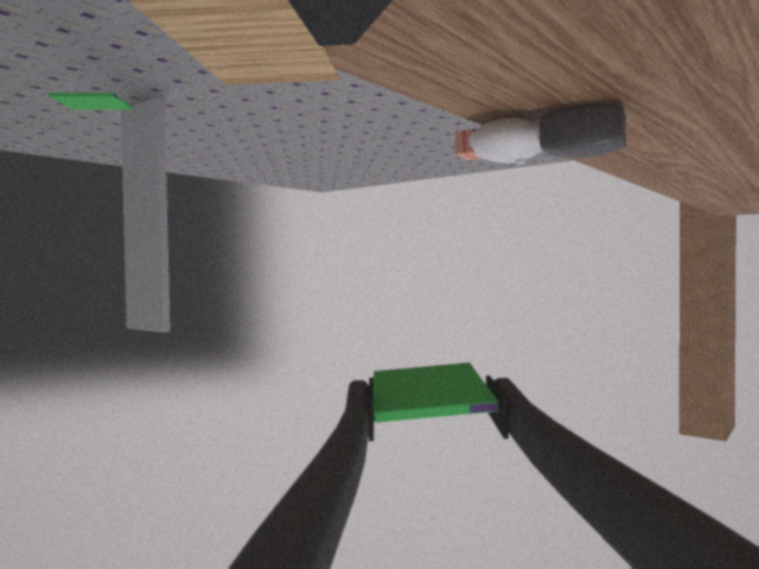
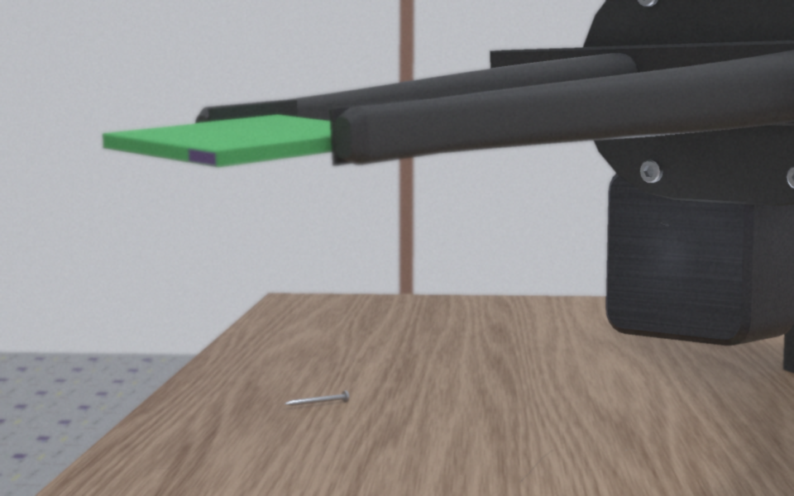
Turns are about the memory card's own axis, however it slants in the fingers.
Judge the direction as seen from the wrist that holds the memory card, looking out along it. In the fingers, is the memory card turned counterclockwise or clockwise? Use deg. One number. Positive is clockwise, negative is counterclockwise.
-4
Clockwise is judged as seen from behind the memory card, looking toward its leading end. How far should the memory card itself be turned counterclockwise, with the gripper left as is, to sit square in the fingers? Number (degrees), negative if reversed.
-4
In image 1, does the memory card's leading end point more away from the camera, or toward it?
Away
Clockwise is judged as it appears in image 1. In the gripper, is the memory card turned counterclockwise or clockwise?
Counterclockwise
